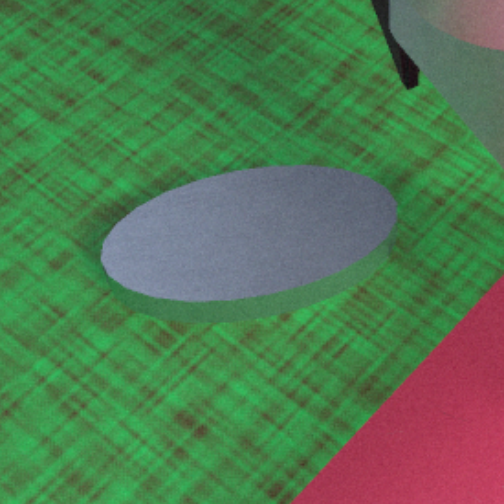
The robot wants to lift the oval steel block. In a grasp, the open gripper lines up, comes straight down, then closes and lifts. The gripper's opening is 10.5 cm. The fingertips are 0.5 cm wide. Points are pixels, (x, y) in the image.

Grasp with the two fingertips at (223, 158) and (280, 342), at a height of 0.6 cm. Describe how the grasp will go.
It's held firmly, and lifts cleanly.
